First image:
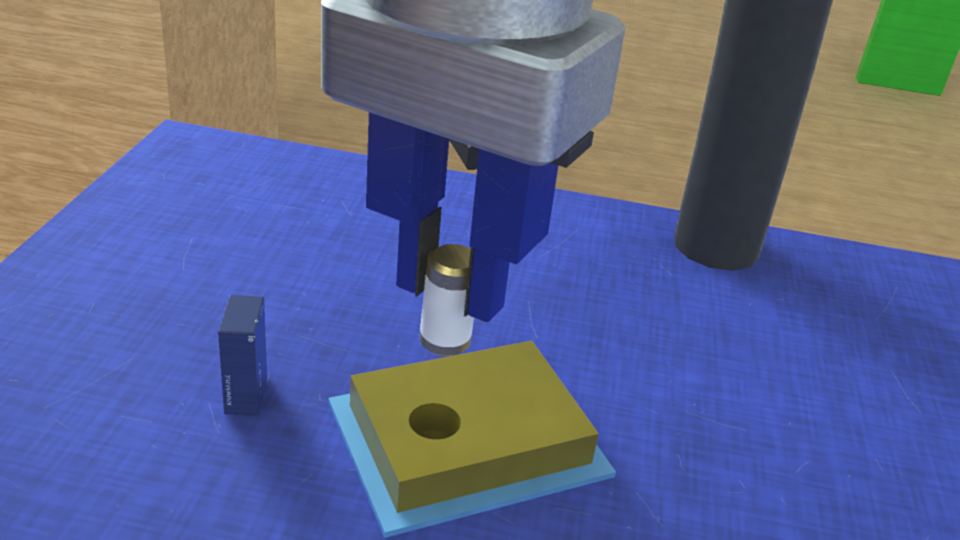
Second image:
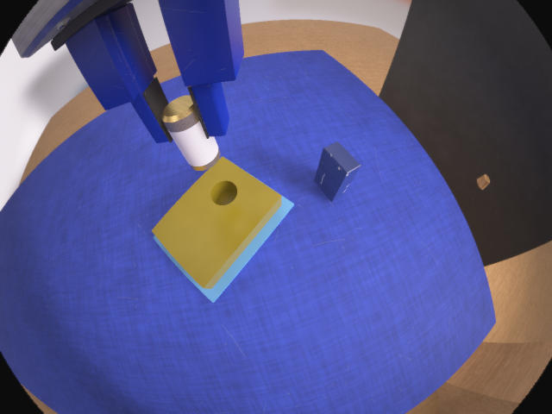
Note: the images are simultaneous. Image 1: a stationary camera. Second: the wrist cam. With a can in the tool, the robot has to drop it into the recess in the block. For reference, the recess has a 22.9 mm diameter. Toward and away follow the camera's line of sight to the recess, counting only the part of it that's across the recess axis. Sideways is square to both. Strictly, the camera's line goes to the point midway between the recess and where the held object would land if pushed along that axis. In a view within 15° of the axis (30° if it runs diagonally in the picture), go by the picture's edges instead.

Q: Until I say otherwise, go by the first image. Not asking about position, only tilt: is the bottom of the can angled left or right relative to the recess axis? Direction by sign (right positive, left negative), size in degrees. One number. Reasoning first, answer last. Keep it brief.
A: Bottom at (444, 342)
30 mm back along its center line: (451, 283)
If it were straight, that would be at (450, 282)
The difference has a component of 1.6 px right
At about 2.56 px/mm, that's 1.6 / 2.56 = 0.6 mm
Its top leans asin(0.6 / 30) = 1° that way, so its bottom points left
Answer: -1

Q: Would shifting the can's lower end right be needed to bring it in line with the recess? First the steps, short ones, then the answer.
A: Bottom at (444, 342), recess at (434, 420)
Gap along the axis ≈ 44.3 mm
Pushed straight in, it lands at (436, 422)
Its miss has a component of 2.2 px right
Scale that way ≈ 2.3 px/mm
Offset = 2.2 / 2.3 = 1.0 mm
Answer: no

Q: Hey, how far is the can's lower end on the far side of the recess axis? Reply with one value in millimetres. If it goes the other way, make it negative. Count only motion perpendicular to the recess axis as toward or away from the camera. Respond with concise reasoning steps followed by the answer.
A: The first image: bottom at (444, 342), recess at (434, 420)
The second image: bottom at (205, 159), recess at (223, 192)
Let g be the gap along the axis, d the offset away from the first image's camera, and s the offset to the right in the first image
s ≈ 0.9 mm
In the first image it looks 31.8 mm out along the axis: 0.73 g + 0.68 d = 31.8
In the second image it looks 24.4 mm out along the axis: 0.53 g - 0.84 d + 0.05 s = 24.4
Solving: g = 44.4 mm, d = -1.0 mm
Answer: -1.0

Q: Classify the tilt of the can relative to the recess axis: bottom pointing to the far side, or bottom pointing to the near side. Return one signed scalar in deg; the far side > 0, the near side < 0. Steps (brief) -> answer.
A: Bottom at (444, 342)
30 mm back along its center line: (451, 283)
If it were straight, that would be at (450, 282)
The difference has a component of 1.2 px to the near side
At about 1.46 px/mm, that's 1.2 / 1.46 = 0.8 mm
Its top leans asin(0.8 / 30) = 2° that way, so its bottom points to the far side
Answer: 2
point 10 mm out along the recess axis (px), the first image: (436, 403)
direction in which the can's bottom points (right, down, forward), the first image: [-0.12, 0.81, 0.58]
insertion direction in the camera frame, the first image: [-0.10, 0.83, 0.55]
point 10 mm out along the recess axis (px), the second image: (220, 186)
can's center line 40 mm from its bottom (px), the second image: (181, 110)
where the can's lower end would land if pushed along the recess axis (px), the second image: (222, 192)
